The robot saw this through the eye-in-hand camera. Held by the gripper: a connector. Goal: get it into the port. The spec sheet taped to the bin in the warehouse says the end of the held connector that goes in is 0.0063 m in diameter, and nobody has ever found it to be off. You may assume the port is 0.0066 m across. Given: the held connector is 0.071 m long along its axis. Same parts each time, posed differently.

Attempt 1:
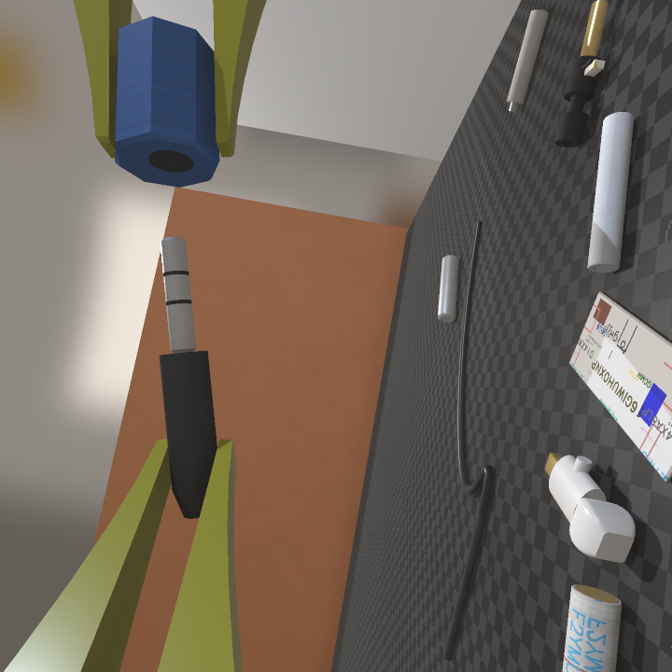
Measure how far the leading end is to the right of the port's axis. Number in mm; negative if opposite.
0.5
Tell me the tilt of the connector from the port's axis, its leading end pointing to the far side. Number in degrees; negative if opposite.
-5.5
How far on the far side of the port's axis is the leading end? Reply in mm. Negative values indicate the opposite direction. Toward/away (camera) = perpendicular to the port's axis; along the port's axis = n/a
1.7
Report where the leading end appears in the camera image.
(172, 238)
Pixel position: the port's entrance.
(171, 161)

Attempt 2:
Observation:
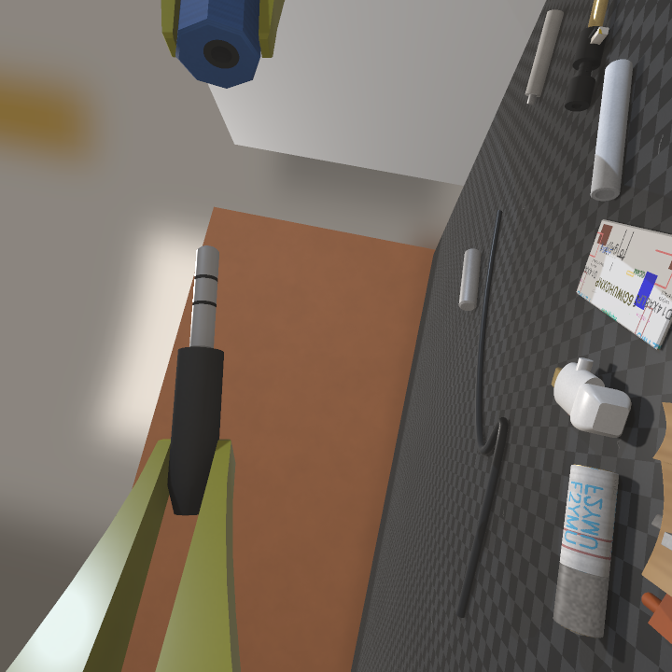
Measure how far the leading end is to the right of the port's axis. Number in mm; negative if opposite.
0.0
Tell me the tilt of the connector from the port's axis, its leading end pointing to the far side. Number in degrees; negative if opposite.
0.0
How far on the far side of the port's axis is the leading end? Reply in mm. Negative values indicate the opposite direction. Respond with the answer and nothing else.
0.0
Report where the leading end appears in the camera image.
(208, 248)
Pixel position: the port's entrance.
(221, 54)

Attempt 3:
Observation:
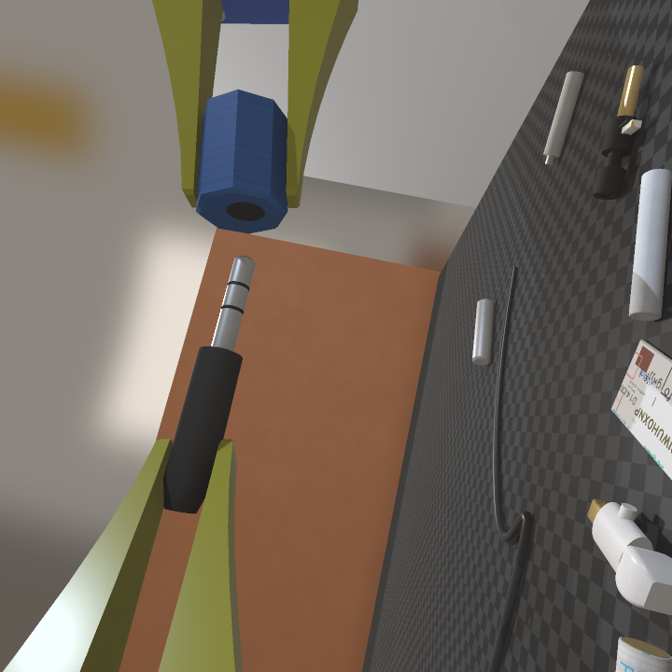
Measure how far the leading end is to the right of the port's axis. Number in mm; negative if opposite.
0.6
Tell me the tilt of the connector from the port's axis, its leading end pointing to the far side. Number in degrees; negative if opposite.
4.2
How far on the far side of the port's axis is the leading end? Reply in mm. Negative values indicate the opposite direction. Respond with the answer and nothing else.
4.0
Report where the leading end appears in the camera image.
(245, 259)
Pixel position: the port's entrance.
(245, 211)

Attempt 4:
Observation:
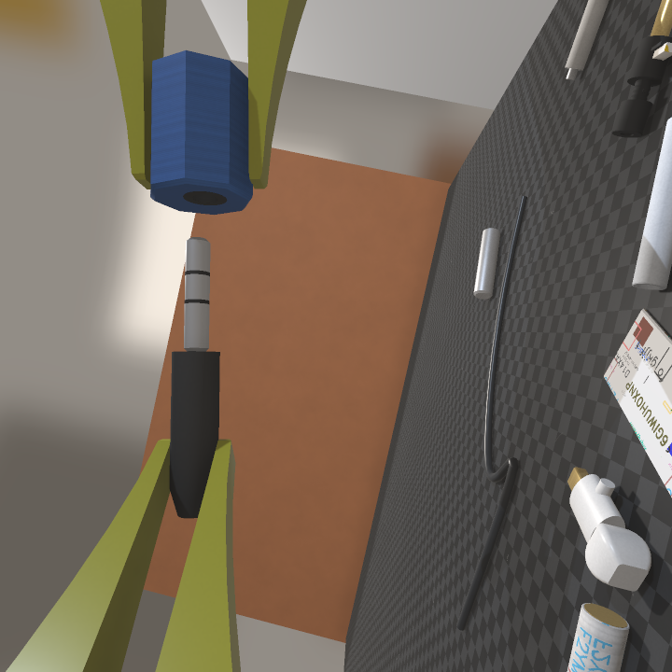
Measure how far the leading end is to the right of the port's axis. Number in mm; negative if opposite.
-1.7
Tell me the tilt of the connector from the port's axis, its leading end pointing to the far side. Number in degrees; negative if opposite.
1.7
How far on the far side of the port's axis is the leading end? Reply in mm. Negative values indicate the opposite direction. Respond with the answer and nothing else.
1.4
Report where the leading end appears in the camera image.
(198, 239)
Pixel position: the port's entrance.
(205, 198)

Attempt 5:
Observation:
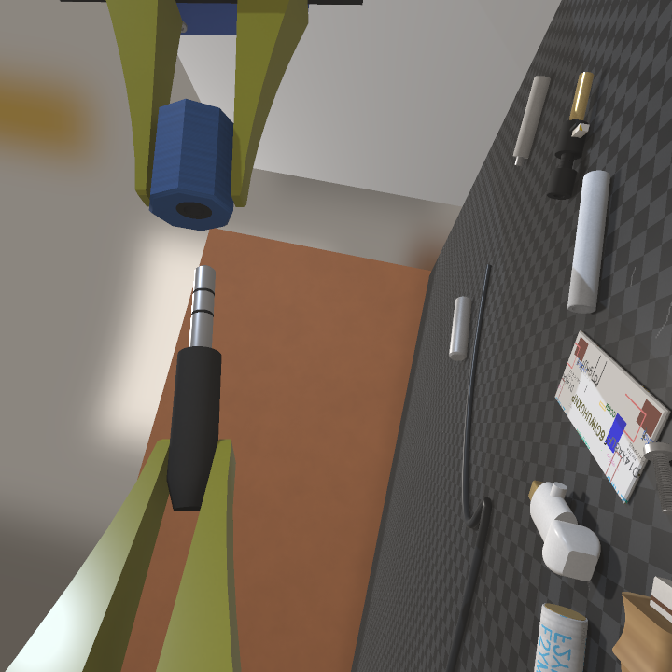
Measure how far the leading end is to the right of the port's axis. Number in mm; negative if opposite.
4.7
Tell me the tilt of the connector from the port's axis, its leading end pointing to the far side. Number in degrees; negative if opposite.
14.6
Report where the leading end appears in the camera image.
(205, 269)
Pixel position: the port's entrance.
(194, 210)

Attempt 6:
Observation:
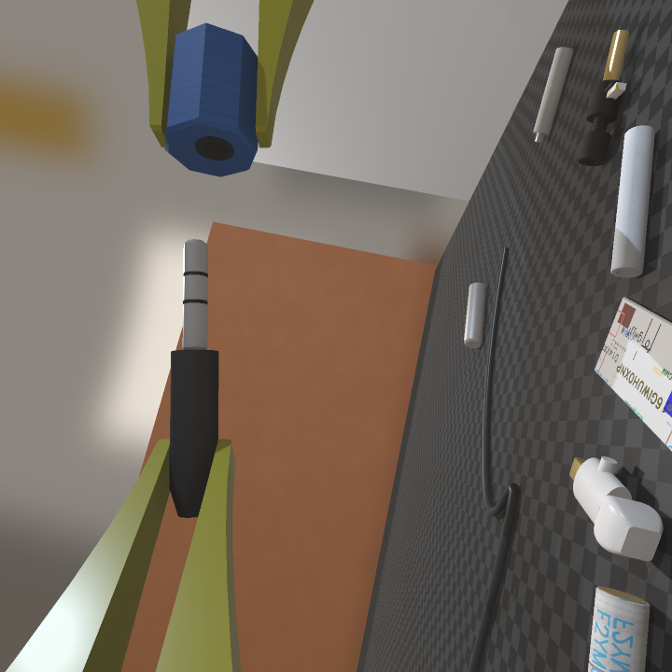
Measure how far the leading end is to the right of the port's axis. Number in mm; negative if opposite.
-3.2
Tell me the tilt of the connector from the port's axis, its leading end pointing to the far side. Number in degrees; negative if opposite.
-6.3
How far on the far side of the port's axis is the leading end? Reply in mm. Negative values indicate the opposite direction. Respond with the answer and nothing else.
-1.3
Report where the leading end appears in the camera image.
(195, 241)
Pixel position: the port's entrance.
(214, 148)

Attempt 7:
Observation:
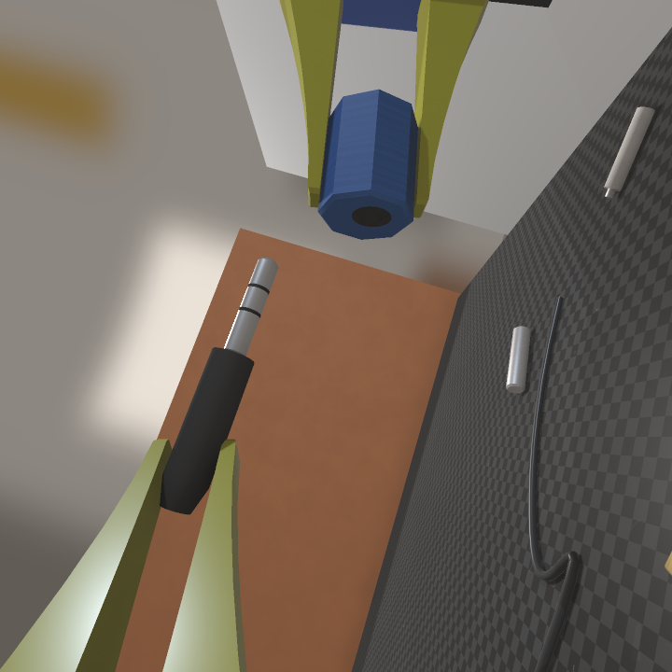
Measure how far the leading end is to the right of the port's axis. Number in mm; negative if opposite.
-27.8
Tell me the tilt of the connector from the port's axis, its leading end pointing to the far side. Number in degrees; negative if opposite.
1.9
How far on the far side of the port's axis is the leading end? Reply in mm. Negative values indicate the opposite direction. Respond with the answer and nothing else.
10.6
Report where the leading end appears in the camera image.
(269, 261)
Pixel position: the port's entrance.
(371, 217)

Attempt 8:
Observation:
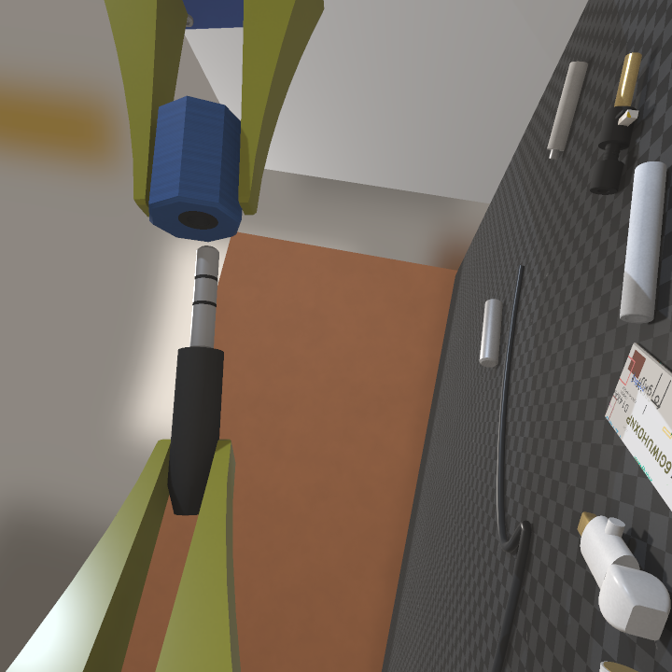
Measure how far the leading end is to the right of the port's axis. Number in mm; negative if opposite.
3.3
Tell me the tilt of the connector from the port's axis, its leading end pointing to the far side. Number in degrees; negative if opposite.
0.0
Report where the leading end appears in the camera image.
(208, 248)
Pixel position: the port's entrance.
(198, 220)
